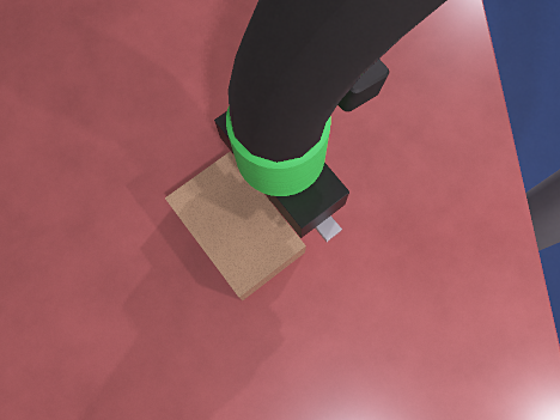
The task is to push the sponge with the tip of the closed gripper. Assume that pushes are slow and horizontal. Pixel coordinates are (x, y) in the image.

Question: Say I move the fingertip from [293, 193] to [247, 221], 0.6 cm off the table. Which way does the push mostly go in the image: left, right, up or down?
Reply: left

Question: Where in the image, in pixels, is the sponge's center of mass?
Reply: [236, 225]

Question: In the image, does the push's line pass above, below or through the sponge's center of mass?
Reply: Through it

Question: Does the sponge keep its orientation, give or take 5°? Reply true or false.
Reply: true
